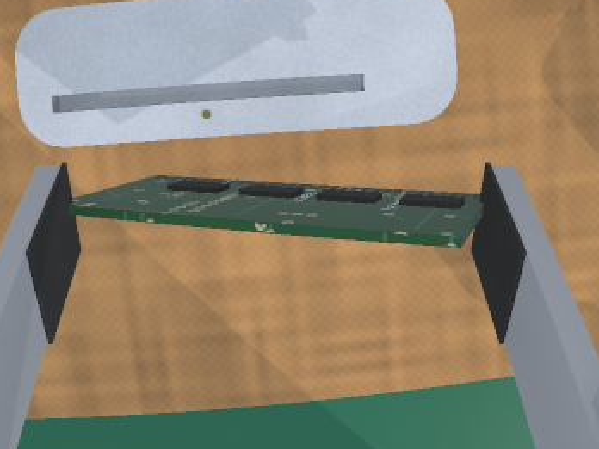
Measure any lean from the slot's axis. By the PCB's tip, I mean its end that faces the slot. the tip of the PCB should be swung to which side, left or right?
left
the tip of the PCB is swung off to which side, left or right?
right
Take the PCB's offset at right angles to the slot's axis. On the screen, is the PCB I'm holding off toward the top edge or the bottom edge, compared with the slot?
bottom
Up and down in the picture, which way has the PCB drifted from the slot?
Down
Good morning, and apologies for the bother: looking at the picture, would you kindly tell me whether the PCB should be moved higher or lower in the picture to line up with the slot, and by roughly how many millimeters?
Higher, by 17.2 mm
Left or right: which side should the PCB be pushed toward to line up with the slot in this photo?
left
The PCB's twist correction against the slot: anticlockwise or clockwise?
The twist correction is anticlockwise.
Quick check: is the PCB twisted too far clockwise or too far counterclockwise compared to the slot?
clockwise
